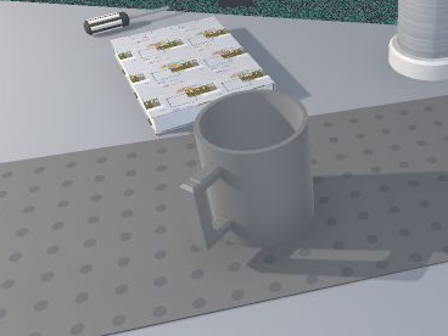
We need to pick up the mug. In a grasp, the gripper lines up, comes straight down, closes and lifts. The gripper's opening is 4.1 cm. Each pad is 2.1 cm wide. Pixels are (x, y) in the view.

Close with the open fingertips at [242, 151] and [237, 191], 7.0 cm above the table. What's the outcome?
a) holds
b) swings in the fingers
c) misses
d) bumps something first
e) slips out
a
